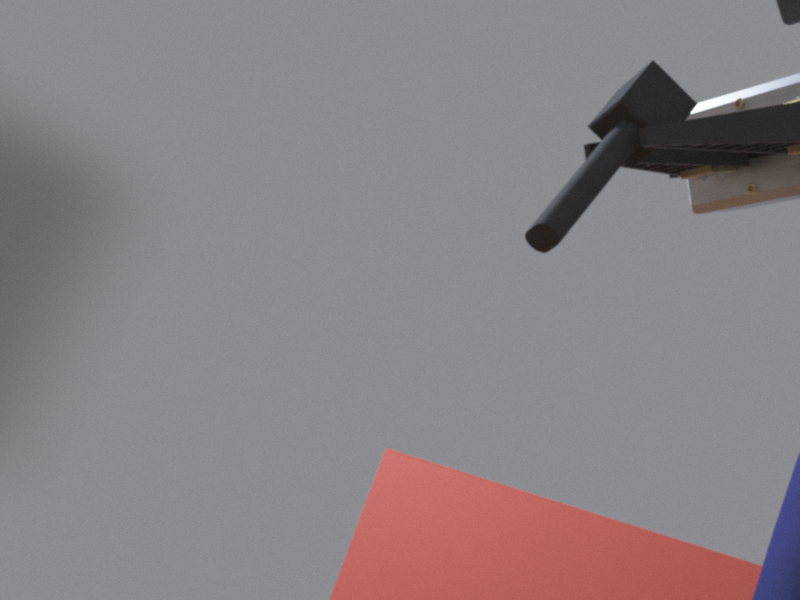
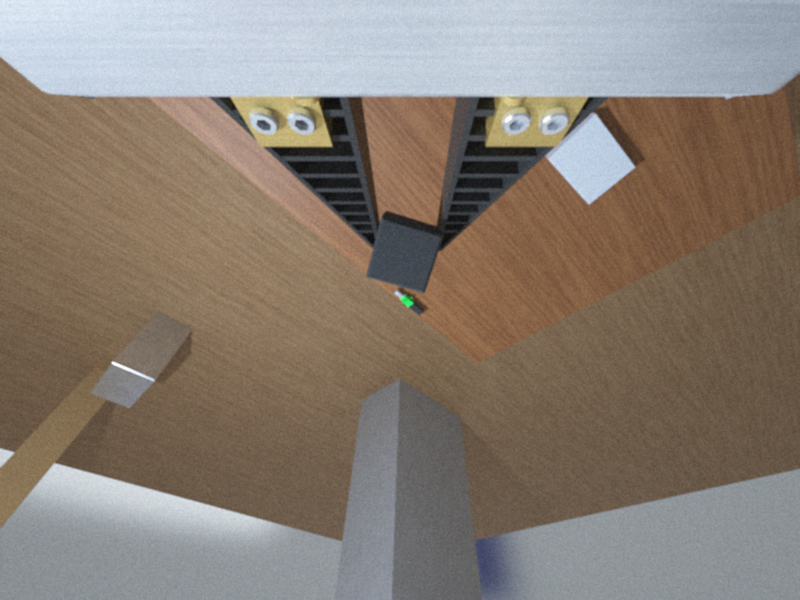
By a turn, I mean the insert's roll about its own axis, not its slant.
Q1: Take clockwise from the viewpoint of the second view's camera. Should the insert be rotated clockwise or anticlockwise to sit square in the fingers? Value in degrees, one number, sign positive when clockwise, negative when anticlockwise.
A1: -16.6

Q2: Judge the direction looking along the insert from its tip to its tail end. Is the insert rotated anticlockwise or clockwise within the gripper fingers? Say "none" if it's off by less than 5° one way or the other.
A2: Anticlockwise

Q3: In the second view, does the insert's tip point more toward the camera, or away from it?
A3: Away
